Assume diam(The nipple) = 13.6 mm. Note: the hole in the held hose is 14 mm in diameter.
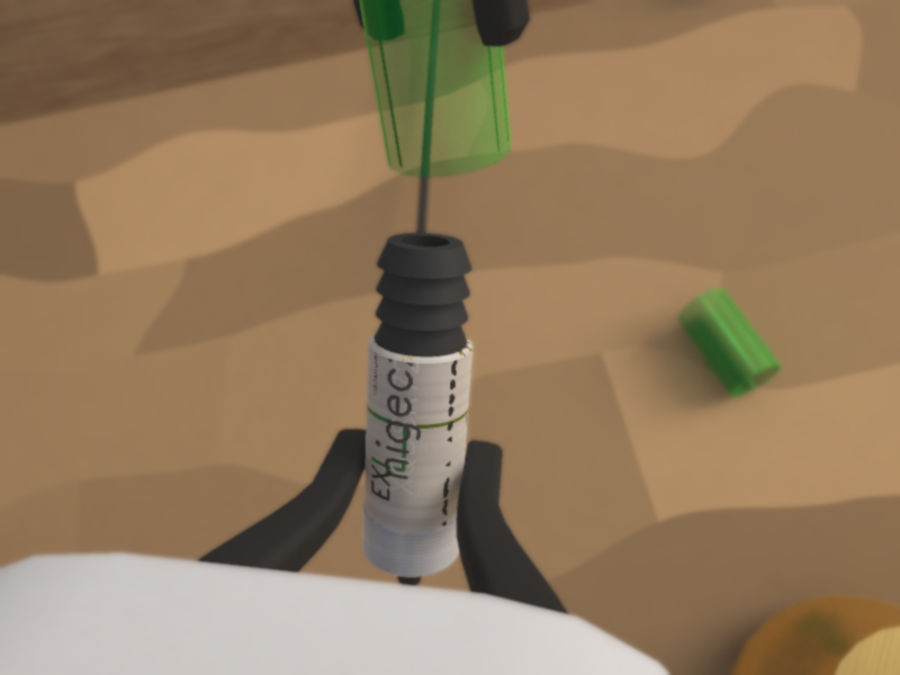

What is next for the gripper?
Tilt the held hose's tail end 11 degrees right and 12 degrees away from the camera, pivoting on its leading end. Move the held hose 3 mm left and 3 mm towards the camera. Then guide it straight on.
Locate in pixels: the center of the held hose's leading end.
(449, 155)
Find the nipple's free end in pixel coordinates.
(425, 241)
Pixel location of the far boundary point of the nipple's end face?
(426, 232)
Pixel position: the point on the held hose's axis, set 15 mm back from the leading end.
(434, 42)
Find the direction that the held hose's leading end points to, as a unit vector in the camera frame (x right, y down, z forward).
[0.13, 0.84, 0.52]
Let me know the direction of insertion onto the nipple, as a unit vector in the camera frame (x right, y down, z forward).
[-0.06, 0.94, 0.34]
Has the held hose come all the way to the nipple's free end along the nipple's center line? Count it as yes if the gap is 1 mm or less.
no
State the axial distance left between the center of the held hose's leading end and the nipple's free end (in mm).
12 mm
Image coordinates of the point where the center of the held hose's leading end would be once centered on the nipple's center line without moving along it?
(429, 156)
